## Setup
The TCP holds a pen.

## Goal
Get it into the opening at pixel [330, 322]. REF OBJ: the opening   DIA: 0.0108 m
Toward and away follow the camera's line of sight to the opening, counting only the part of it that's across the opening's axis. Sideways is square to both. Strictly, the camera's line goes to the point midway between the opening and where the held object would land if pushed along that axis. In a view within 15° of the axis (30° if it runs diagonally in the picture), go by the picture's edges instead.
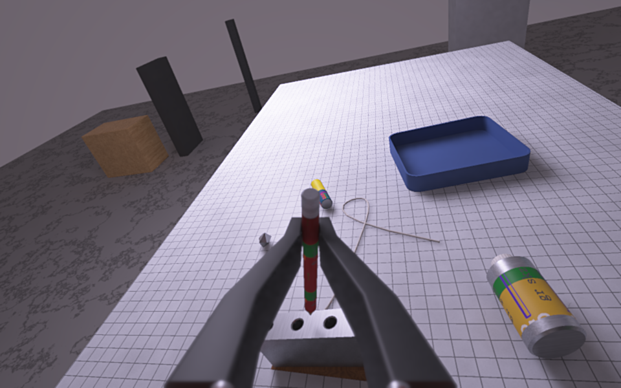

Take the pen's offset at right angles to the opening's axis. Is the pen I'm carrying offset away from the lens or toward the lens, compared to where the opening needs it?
It's offset away from the lens.
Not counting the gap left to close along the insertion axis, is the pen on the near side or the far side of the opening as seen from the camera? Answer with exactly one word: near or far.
far
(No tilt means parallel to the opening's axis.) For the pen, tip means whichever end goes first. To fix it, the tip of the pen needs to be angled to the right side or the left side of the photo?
It needs to be angled to the right side.
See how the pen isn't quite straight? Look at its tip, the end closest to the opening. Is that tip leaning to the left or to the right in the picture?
Left
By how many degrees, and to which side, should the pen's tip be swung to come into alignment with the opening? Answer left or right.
13 degrees, right
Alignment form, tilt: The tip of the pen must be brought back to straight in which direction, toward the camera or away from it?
The tip must be brought back 26° toward the camera.
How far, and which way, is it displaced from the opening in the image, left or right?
10.1 mm left
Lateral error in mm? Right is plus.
-10.1 mm
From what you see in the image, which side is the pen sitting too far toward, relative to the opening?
The left
